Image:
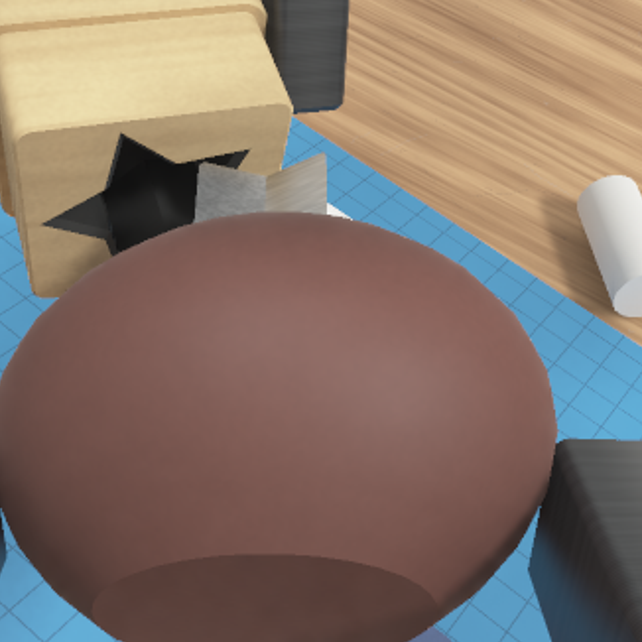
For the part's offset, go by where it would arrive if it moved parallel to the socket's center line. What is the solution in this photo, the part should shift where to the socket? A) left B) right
A

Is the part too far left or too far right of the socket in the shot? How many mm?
Right, 13.6 mm

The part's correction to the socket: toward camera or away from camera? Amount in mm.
Away from camera, 1.7 mm.

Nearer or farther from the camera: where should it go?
farther

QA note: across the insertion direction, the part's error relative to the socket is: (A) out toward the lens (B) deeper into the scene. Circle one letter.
A

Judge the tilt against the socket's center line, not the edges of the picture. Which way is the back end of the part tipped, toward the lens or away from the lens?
Toward the lens

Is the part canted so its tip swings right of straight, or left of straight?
Right
